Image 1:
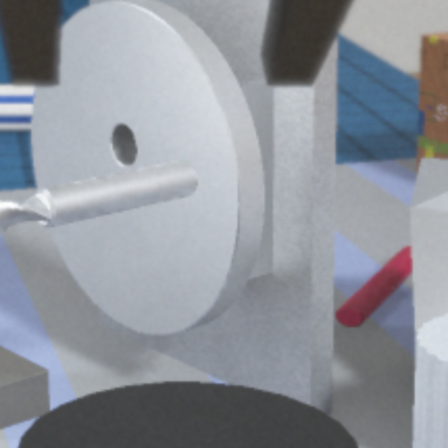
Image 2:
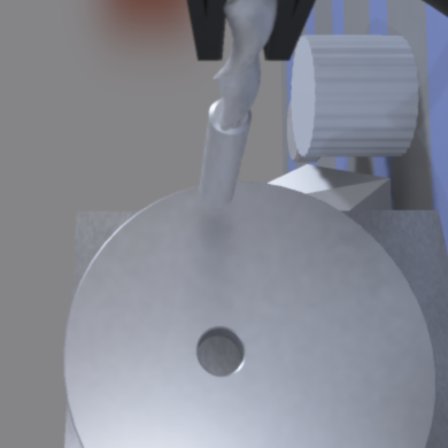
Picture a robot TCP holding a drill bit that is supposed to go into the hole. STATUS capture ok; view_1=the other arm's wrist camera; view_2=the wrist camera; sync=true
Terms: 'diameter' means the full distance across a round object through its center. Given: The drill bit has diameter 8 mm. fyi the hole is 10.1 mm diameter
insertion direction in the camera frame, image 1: [0.84, -0.17, 0.52]

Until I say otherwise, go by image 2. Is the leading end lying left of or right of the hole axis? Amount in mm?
left, 9.0 mm

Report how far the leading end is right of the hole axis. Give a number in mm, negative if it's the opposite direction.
-9.0

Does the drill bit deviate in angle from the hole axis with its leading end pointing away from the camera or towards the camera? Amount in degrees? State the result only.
away, 1°

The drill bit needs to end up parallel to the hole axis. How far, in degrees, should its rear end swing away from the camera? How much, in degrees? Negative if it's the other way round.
1
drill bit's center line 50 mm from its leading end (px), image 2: (237, 78)
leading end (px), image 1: (188, 177)
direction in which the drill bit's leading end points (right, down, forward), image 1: [0.85, -0.17, 0.50]
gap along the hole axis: 8.2 mm
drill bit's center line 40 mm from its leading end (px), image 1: (32, 211)
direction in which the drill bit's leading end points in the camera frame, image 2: [-0.01, 0.49, 0.87]
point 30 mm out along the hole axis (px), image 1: (18, 166)

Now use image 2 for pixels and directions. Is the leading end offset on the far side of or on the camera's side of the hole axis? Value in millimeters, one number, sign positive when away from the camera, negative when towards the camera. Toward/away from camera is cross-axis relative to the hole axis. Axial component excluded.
32.5
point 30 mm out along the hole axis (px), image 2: (233, 312)

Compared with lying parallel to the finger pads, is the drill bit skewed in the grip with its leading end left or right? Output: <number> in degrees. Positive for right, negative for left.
0
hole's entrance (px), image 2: (221, 351)
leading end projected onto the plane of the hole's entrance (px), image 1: (217, 170)
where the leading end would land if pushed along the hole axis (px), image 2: (213, 206)
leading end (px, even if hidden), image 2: (216, 192)
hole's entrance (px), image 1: (123, 145)

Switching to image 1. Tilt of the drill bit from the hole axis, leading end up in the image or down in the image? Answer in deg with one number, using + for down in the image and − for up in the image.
0

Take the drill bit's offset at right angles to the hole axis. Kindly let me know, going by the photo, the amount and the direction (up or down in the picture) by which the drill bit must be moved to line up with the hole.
Up, 10.2 mm
